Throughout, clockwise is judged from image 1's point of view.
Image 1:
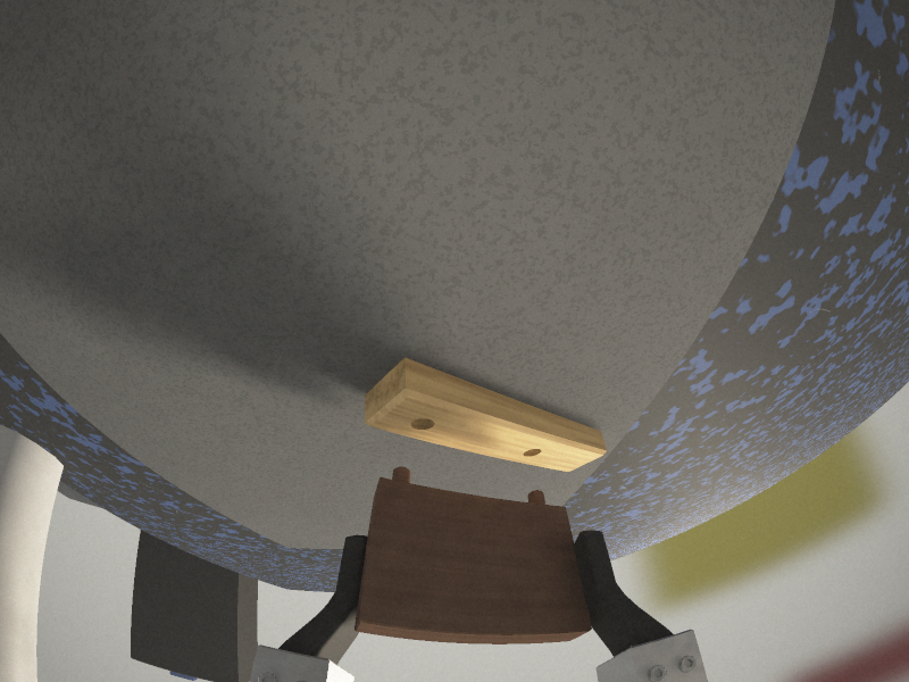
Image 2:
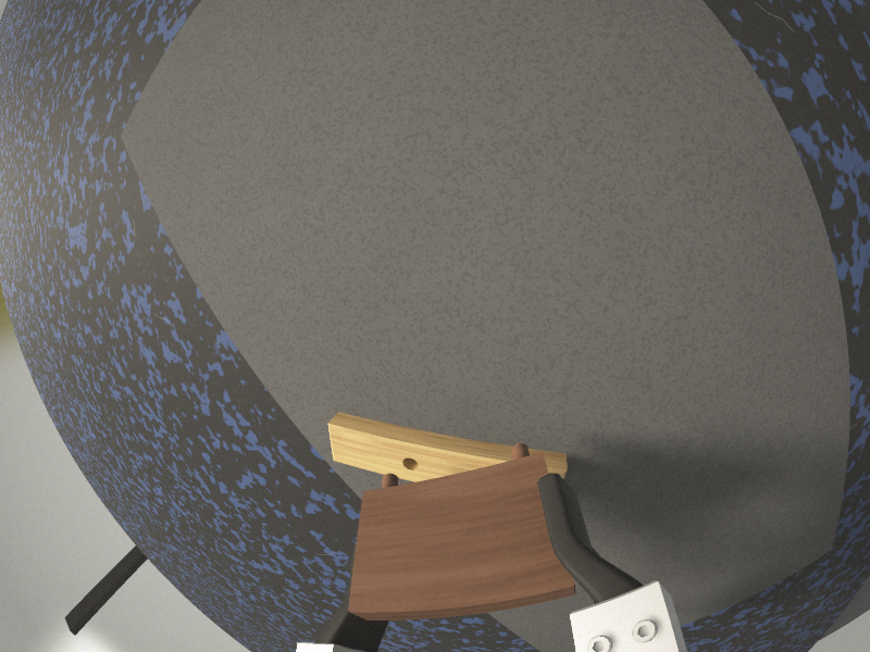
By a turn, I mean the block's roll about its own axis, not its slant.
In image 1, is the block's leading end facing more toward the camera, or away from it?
away
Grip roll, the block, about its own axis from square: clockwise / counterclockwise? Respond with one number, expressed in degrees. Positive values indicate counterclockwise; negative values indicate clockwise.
-17
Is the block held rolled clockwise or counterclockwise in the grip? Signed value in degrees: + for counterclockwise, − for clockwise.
-17
